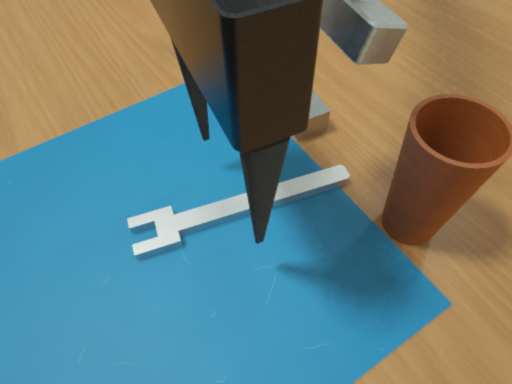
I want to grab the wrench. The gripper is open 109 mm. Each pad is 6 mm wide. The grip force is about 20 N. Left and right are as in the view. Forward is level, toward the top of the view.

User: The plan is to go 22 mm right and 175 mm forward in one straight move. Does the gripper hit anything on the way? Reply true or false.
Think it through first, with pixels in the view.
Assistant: Path of the gripper's tip: (230, 185) to (257, 51)
Height above the table: 39 mm to 39 mm
Nothing is in the way.
Answer: false
